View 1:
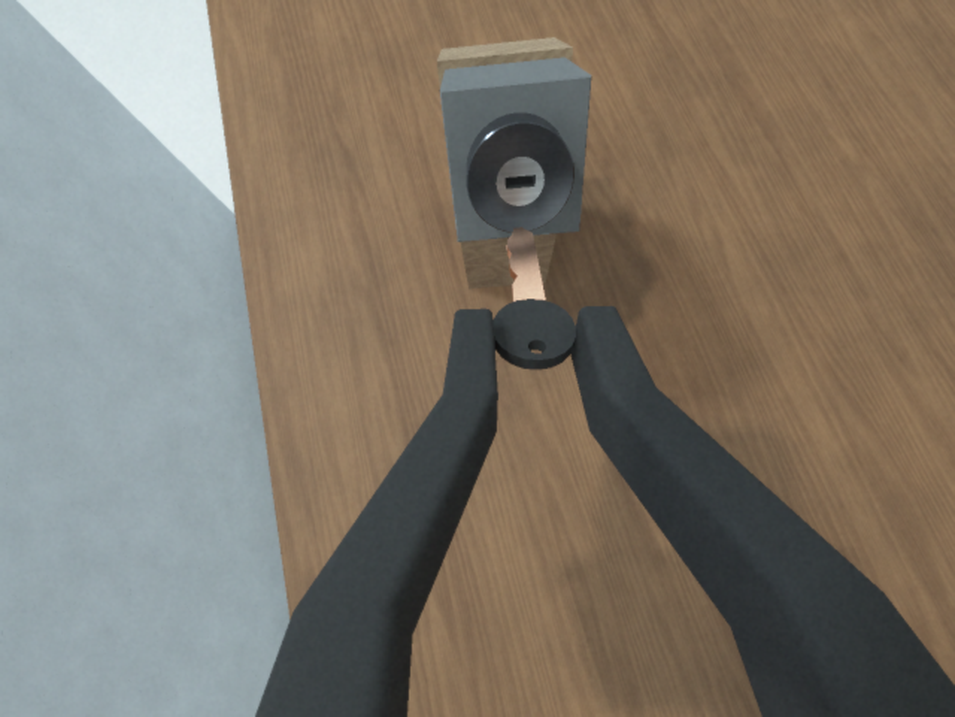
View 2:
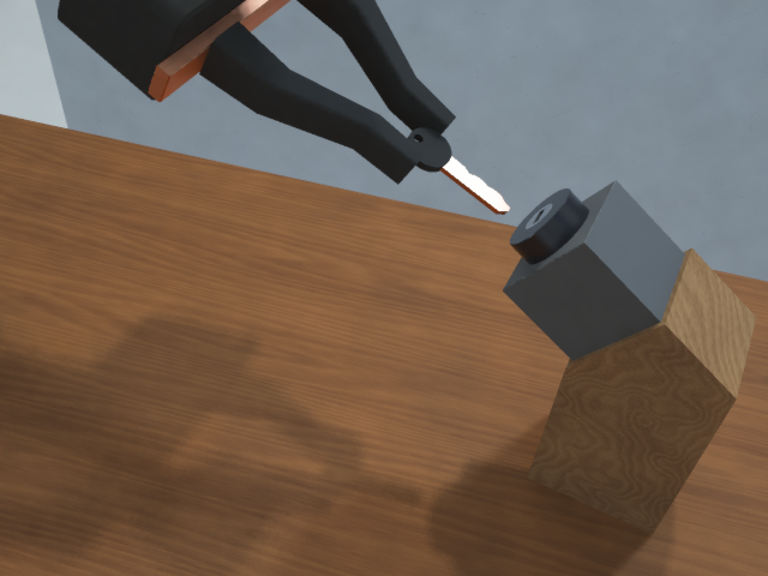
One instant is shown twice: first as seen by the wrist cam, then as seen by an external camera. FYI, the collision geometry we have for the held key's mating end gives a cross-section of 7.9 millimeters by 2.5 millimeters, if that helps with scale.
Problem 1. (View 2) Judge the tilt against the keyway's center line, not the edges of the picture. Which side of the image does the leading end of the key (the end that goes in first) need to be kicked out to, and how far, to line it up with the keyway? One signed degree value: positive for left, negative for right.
8°
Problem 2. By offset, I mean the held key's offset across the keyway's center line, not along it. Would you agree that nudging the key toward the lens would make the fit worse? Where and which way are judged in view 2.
No
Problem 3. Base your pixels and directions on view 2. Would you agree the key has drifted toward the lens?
No
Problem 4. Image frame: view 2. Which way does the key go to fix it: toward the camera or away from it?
Toward the camera, 8.3 mm.
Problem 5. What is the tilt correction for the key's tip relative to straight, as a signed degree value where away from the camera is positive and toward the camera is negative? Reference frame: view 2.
+7°
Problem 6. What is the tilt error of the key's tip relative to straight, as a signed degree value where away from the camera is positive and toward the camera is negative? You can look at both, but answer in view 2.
-7°
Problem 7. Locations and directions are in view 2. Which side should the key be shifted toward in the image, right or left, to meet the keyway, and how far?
Right, 7.5 mm
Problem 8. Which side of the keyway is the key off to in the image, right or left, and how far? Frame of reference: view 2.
Left, 7.5 mm
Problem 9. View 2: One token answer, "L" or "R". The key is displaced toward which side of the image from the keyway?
L
